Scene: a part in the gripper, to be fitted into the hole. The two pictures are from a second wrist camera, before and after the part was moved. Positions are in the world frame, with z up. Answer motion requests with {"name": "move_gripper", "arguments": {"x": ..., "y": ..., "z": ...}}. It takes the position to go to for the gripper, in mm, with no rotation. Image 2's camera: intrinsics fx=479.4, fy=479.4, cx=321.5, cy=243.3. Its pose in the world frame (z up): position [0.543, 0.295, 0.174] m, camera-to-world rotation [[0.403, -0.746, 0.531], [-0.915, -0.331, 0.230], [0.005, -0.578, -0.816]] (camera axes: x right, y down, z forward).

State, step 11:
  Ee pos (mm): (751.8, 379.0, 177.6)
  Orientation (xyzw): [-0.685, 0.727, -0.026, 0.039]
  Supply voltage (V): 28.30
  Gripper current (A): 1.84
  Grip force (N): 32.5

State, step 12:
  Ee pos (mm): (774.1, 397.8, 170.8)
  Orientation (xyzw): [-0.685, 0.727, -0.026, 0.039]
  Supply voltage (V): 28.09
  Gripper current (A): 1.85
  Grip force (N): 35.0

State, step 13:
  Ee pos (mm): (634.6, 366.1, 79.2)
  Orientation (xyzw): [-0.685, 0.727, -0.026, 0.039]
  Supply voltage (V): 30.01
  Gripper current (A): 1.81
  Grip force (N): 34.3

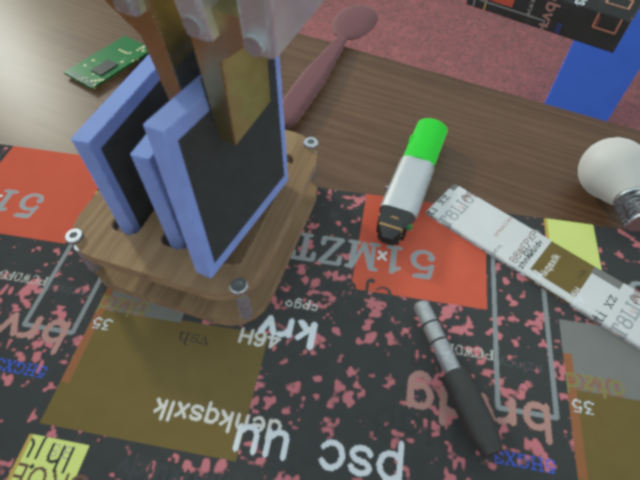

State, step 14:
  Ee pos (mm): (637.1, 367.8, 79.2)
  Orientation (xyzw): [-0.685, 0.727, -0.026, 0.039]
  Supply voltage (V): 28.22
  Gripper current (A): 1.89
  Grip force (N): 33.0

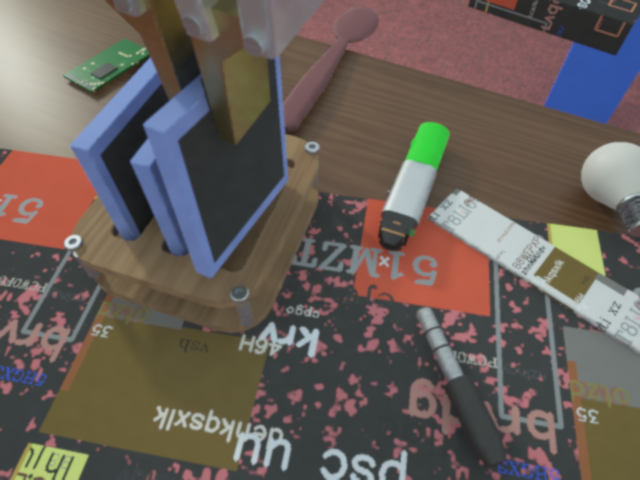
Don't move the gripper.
{"name": "move_gripper", "arguments": {"x": 637.1, "y": 367.8, "z": 79.2}}
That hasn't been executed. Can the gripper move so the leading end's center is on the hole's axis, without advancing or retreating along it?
{"name": "move_gripper", "arguments": {"x": 646.7, "y": 368.5, "z": 79.2}}
